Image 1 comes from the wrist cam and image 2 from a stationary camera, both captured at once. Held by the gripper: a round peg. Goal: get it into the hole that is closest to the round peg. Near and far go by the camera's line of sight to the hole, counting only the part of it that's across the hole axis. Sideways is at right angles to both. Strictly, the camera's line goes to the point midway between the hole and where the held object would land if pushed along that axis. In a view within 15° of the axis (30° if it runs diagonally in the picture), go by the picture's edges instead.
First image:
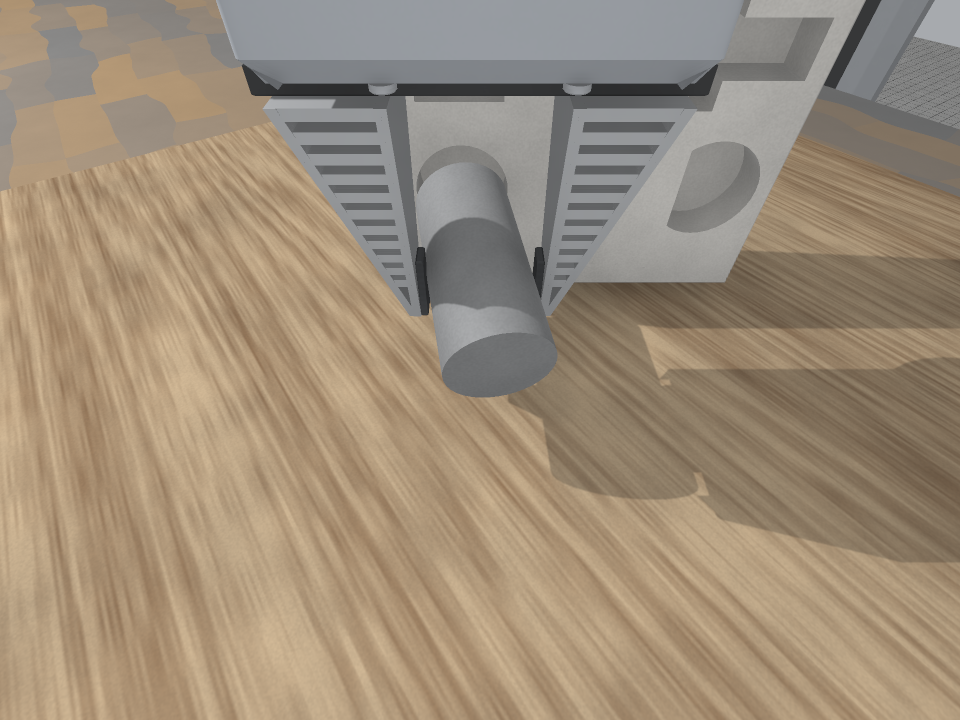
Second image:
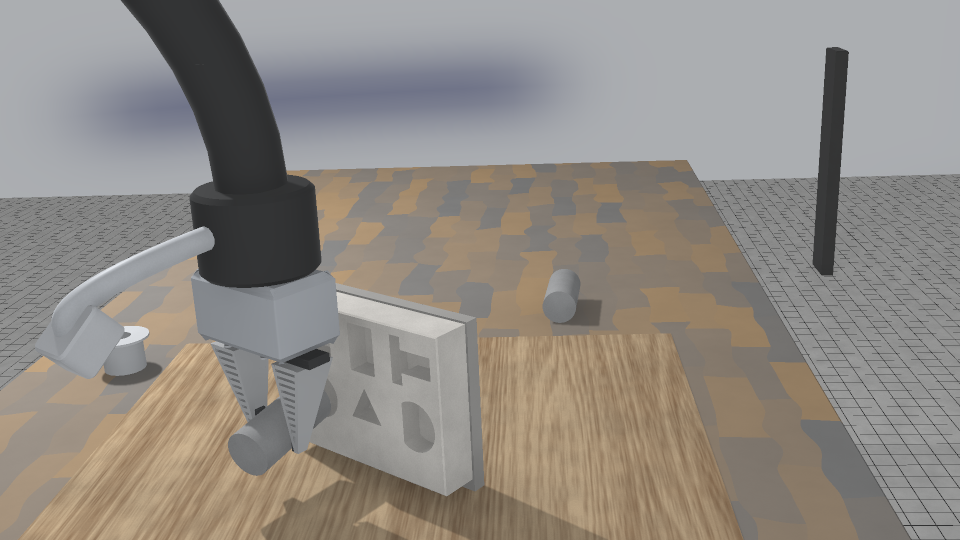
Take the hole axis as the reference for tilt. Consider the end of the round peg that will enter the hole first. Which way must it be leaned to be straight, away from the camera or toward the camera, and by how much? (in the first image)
Away from the camera, 7°
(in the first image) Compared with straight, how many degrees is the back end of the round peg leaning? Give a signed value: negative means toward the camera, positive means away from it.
+7°
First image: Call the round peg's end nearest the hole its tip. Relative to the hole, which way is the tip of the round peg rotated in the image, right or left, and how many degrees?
Left, 10 degrees
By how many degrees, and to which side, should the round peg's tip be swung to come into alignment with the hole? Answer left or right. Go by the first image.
10 degrees, right
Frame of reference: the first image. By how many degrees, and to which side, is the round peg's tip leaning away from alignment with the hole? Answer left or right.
10 degrees, left
